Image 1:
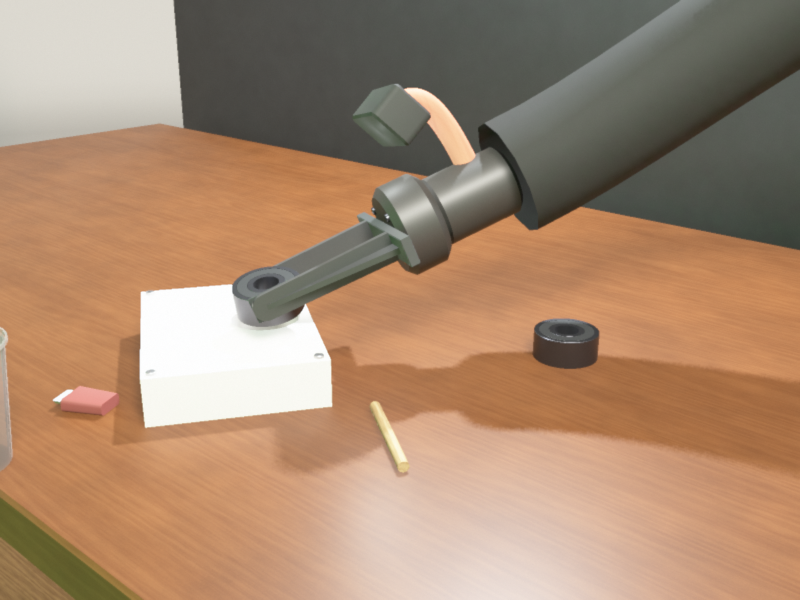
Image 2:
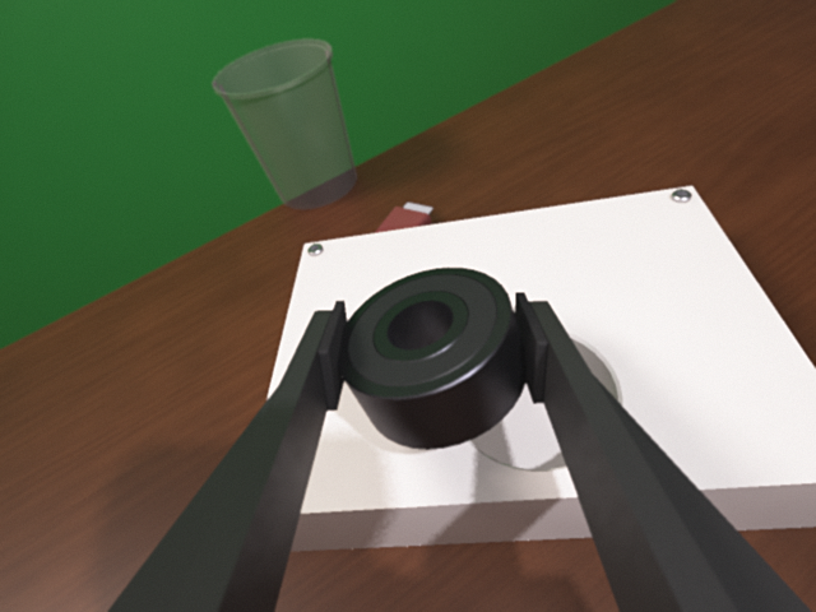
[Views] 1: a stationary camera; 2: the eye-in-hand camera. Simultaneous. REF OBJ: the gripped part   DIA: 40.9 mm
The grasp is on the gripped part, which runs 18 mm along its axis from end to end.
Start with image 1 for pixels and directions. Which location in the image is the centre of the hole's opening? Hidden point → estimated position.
[264, 317]

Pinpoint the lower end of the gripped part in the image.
[270, 308]

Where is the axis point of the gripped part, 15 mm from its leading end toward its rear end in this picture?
[266, 286]

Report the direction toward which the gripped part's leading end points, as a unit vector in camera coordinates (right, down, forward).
[0.09, 0.86, 0.51]

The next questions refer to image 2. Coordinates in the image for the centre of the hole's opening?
[531, 390]

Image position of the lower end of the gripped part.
[442, 375]

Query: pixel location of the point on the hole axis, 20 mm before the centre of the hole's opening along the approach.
[530, 343]

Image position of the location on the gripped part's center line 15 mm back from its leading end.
[423, 332]

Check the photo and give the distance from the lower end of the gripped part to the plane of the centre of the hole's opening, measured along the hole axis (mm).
13.4 mm

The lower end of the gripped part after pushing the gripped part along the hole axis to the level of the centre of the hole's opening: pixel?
[450, 404]

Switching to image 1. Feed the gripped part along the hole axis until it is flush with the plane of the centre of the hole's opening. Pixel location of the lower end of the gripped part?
[272, 329]

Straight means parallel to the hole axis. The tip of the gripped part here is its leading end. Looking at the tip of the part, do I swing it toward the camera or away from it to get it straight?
Toward

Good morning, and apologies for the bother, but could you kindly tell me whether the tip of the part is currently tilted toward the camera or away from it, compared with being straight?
Away

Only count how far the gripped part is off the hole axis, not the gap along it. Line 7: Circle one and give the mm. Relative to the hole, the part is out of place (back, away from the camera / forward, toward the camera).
Forward, toward the camera, 21.0 mm

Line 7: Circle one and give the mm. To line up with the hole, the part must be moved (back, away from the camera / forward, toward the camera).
Back, away from the camera, 21.0 mm

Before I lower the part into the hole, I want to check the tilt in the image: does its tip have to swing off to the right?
No

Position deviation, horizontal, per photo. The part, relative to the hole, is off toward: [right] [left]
Right

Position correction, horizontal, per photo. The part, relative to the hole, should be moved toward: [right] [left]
Left

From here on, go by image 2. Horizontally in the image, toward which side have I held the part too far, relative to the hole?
The left.

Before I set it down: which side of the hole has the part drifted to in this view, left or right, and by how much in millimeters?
Left, 21.3 millimeters

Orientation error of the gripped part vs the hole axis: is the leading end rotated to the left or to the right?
right

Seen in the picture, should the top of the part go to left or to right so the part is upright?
right
